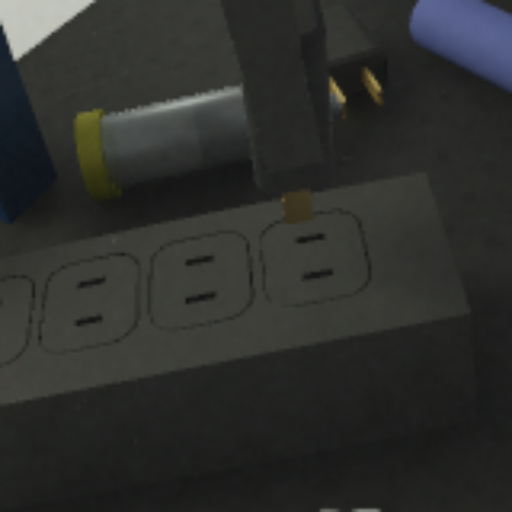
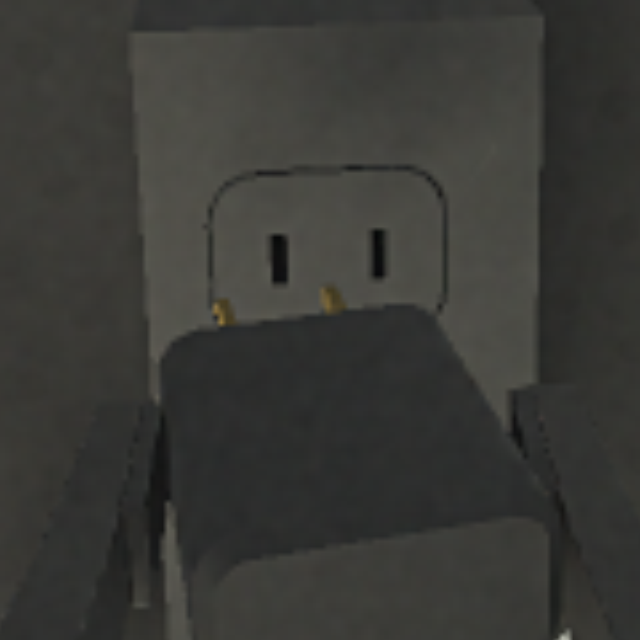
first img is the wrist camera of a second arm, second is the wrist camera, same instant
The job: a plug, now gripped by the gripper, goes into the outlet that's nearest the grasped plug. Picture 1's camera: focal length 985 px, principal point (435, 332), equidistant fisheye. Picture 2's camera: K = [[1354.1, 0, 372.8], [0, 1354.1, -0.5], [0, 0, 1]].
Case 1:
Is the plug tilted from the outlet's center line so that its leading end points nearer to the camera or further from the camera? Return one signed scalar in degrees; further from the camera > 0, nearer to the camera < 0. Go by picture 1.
7
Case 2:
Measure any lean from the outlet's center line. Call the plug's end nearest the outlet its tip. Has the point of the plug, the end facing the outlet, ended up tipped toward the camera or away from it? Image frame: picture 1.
Away from it
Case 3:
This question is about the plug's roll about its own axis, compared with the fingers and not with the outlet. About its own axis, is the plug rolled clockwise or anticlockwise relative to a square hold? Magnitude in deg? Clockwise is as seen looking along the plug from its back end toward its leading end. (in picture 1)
1 degree anticlockwise
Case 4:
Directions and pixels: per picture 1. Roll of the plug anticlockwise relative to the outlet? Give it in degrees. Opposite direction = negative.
0
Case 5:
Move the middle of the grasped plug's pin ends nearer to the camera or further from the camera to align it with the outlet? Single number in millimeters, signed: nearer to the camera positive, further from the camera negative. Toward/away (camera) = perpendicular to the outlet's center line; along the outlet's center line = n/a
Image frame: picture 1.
7.0
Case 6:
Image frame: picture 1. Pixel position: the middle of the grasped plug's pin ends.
(296, 201)
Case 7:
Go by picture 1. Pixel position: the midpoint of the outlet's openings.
(314, 256)
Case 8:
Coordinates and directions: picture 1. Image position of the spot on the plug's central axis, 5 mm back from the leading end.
(294, 185)
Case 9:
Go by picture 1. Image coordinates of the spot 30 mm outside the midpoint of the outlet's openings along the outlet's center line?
(293, 152)
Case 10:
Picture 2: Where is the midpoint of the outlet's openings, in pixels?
(329, 257)
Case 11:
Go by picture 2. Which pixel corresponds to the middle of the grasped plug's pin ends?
(277, 316)
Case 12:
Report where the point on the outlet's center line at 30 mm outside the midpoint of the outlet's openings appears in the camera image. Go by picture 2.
(348, 384)
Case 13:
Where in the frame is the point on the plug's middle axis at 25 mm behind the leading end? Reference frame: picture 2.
(315, 419)
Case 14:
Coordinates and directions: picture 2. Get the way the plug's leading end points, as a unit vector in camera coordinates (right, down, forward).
[-0.22, -0.20, 0.96]
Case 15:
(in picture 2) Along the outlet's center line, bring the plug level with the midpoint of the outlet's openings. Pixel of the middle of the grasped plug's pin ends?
(274, 272)
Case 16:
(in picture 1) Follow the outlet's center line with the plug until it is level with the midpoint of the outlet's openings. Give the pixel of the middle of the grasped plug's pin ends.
(303, 238)
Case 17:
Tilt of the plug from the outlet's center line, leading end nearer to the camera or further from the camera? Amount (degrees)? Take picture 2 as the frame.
3 degrees further
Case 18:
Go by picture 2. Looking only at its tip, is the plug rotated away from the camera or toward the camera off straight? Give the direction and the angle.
Away from the camera, 3°
